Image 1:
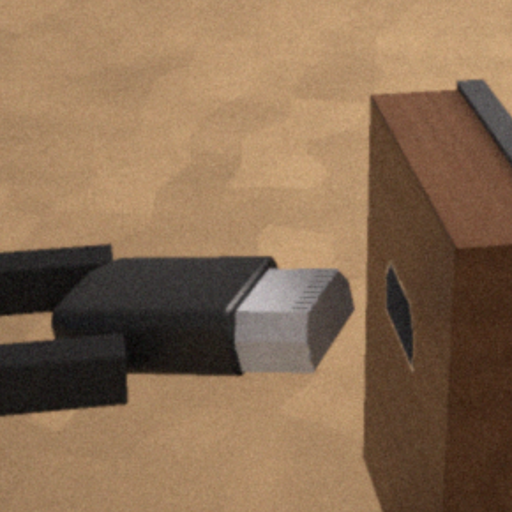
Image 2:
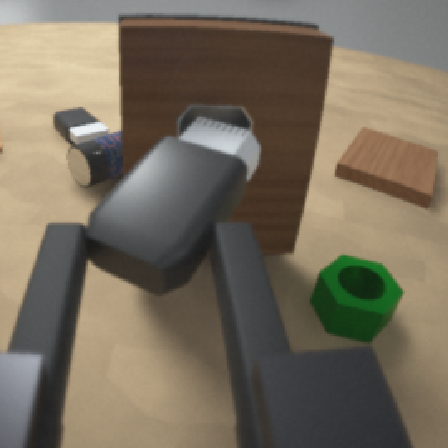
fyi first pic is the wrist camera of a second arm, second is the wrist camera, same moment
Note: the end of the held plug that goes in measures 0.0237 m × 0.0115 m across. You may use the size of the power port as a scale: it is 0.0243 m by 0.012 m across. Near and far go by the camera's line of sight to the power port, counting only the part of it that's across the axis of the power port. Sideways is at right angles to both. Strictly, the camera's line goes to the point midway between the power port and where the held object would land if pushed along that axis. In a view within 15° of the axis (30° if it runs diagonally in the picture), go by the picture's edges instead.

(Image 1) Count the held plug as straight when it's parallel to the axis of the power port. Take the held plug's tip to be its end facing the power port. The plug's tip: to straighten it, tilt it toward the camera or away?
Away, by 33°.
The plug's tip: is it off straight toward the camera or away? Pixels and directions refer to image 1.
Toward, by 33°.
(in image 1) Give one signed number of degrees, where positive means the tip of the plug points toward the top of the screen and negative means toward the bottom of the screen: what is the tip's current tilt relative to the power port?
-5
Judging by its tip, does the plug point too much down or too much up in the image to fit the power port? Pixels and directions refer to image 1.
down
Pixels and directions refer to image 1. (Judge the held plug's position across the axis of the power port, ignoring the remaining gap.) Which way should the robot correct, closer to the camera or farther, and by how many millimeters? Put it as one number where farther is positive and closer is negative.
+1 mm
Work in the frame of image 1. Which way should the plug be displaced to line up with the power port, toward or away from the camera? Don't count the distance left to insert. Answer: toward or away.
away
